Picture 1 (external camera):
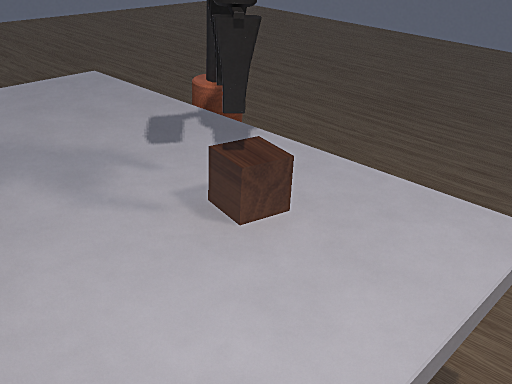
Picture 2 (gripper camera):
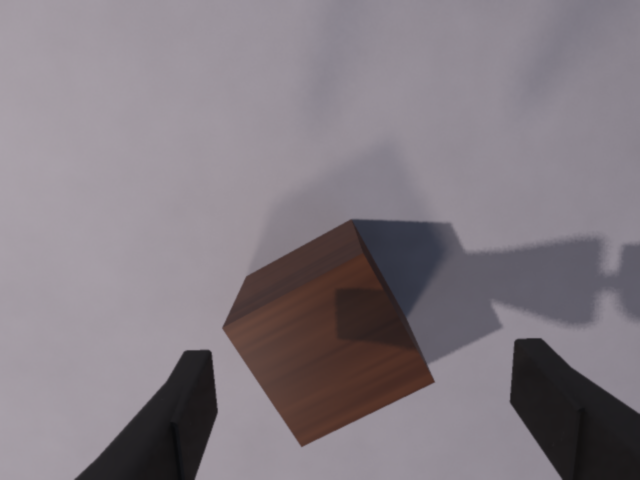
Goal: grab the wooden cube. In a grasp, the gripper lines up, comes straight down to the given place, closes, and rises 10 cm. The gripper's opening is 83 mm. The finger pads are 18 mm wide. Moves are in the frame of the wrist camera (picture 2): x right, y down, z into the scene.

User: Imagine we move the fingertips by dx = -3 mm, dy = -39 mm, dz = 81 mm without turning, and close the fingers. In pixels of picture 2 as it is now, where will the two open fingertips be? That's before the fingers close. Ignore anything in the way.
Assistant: (248, 242) and (430, 235)

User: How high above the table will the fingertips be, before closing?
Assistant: 30 mm

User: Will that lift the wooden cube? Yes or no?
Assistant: No
